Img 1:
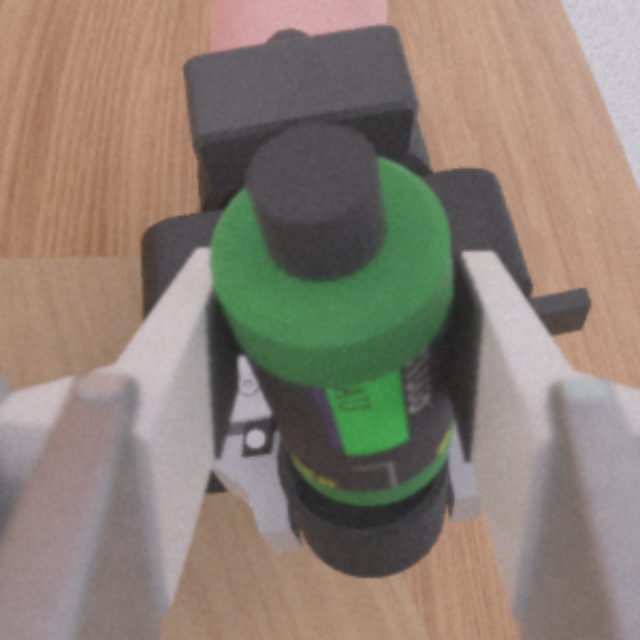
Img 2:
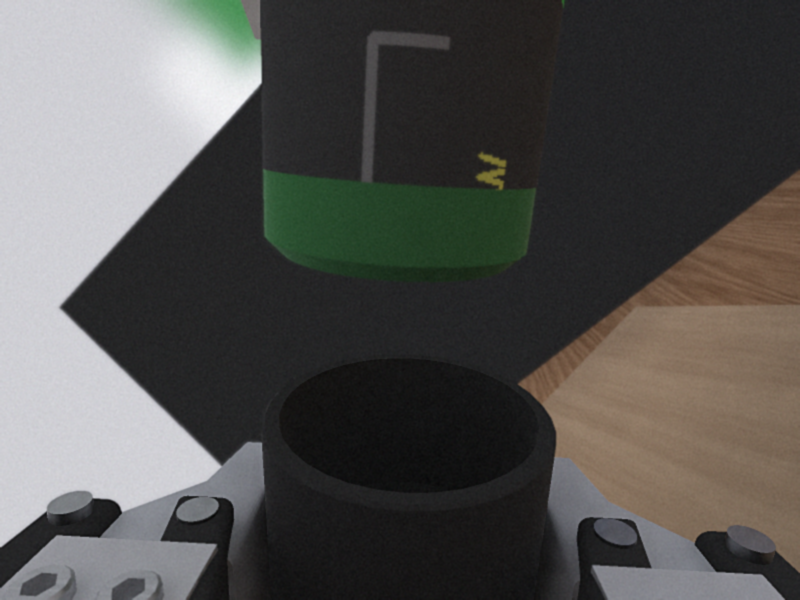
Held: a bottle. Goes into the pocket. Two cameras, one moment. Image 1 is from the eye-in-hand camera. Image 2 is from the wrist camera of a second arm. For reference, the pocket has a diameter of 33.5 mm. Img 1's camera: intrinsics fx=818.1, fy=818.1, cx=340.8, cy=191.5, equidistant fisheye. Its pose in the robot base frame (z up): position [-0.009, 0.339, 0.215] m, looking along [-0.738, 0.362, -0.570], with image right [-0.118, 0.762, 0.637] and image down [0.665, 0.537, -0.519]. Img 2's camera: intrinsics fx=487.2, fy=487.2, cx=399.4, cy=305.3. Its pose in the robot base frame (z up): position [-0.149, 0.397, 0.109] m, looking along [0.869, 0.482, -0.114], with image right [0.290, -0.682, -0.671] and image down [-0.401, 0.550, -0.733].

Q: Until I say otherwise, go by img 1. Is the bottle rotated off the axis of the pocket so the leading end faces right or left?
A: Right
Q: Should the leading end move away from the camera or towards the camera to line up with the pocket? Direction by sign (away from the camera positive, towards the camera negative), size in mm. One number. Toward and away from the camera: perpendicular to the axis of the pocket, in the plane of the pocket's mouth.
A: +3
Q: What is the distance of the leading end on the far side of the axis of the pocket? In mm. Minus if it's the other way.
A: -3
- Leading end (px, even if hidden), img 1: (371, 431)
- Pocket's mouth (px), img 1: (362, 456)
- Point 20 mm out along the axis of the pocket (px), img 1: (355, 418)
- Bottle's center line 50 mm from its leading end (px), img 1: (338, 289)
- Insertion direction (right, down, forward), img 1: [0.09, 0.65, 0.75]
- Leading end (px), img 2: (395, 253)
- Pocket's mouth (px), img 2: (408, 409)
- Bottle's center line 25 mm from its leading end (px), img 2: (409, 32)
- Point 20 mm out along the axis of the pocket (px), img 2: (414, 260)
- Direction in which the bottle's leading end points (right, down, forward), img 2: [-0.07, 0.95, 0.30]
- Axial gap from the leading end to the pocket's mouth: 20 mm
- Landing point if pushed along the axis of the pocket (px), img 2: (391, 395)
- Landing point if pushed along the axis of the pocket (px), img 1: (376, 468)
